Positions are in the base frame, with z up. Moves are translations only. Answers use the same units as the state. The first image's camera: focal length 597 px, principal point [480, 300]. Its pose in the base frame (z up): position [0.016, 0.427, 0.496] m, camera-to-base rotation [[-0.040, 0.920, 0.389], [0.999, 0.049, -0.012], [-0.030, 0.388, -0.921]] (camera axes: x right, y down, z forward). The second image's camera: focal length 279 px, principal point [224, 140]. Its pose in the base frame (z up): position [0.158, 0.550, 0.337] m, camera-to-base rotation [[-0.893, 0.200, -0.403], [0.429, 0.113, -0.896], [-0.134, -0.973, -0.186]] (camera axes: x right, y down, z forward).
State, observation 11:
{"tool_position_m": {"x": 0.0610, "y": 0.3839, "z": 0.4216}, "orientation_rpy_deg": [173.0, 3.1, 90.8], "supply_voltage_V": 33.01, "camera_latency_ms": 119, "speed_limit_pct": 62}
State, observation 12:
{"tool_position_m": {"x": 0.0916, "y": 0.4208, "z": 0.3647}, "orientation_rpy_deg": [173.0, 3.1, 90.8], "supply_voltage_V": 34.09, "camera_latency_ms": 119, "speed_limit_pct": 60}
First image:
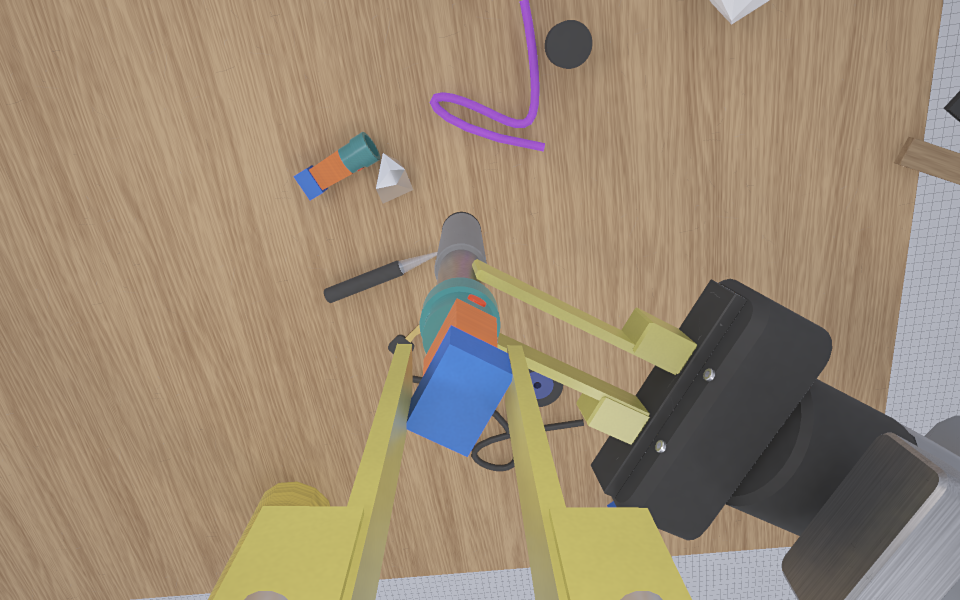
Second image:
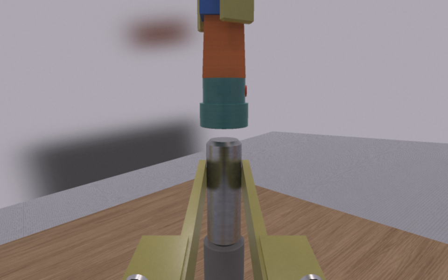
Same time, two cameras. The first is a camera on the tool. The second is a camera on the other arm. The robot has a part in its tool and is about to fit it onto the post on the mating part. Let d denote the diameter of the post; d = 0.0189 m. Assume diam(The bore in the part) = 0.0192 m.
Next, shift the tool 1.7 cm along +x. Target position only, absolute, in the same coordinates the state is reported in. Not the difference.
{"x": 0.1086, "y": 0.4208, "z": 0.3647}
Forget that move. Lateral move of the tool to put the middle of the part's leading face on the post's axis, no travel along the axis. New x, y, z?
{"x": 0.0916, "y": 0.4208, "z": 0.3647}
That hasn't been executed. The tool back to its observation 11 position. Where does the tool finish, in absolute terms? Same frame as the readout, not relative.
{"x": 0.0610, "y": 0.3839, "z": 0.4216}
